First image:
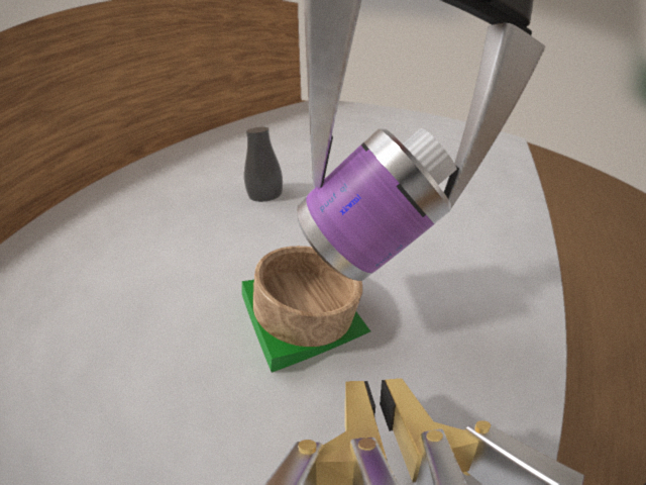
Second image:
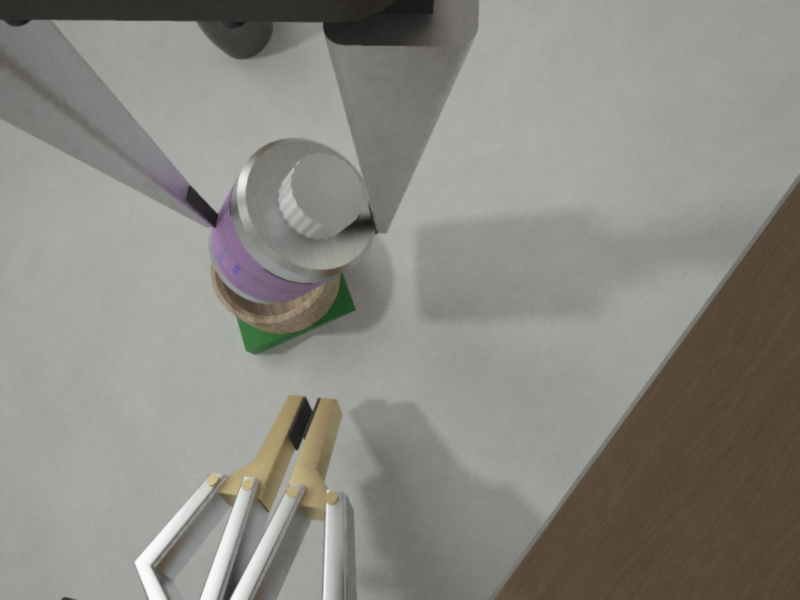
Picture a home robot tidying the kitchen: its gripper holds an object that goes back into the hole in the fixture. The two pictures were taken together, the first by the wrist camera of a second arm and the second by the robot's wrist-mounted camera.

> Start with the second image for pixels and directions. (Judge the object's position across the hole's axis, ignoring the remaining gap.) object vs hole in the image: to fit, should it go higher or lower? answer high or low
high

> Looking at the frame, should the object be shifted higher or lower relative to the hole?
Higher

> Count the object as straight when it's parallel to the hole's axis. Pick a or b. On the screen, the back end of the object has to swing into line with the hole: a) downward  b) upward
b

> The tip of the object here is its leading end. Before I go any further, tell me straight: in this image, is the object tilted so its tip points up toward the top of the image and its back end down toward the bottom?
Yes

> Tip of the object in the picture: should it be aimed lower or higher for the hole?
lower

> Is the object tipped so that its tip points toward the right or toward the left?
Its tip points toward the left.

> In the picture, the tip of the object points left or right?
left

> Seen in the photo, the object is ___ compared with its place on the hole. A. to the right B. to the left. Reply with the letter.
A

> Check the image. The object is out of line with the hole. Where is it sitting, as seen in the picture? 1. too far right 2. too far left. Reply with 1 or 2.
1
